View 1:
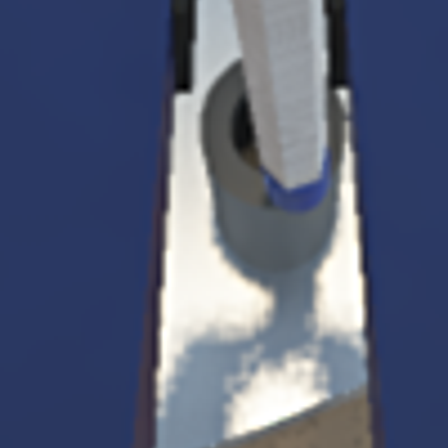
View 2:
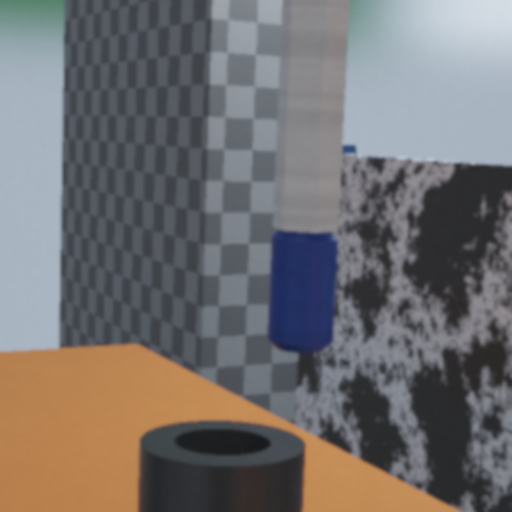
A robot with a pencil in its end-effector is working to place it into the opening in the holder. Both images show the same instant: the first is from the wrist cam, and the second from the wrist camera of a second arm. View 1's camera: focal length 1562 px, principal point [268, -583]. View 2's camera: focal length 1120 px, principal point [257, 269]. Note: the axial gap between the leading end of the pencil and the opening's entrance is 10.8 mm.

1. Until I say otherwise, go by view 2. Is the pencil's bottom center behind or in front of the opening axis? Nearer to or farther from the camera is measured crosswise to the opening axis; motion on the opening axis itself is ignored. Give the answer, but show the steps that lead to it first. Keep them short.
View 2: bottom at [299, 347], opening at [222, 441]
View 1: bottom at [297, 179], opening at [273, 126]
Let g be the gap along the axis, d the offset away from view 2's camera, and s the offset to the right in view 2
s ≈ 8.5 mm
In view 2 it looks 11.0 mm out along the axis: 0.96 g + 0.27 d - 0.01 s = 11.0
In view 1 it looks 2.6 mm across the axis (right is positive): 1.0 d - 0.01 s = 2.6
Solving: g = 10.8 mm, d = 2.7 mm
=> behind
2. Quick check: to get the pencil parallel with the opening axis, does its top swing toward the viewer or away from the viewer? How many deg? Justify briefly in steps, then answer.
If it were straight, the pencil would be seen about 79° from end-on
It's seen about 78° from end-on
Its top leans 79 - 78 = 1° toward the viewer, so its bottom points away from the viewer
=> away, 1°
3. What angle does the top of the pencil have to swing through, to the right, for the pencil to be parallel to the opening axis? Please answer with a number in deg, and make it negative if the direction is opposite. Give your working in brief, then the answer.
Bottom at [299, 347]
30 mm back along its center line: [311, 86]
If it were straight, that would be at [311, 86]
The difference has a component of 0.6 px to the right
At about 8.89 px/mm, that's 0.6 / 8.89 = 0.1 mm
Its top leans asin(0.1 / 30) = 0° that way
=> 0
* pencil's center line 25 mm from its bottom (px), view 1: [291, 130]
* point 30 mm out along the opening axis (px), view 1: [270, 62]
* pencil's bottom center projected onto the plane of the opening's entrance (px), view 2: [296, 438]
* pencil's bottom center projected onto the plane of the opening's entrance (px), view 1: [297, 198]
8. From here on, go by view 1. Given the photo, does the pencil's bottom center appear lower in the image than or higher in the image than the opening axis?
lower
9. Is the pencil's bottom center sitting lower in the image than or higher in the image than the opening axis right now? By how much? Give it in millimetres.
lower, 8.4 mm
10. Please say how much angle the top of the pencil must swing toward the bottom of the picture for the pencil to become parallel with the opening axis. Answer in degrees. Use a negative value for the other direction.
0
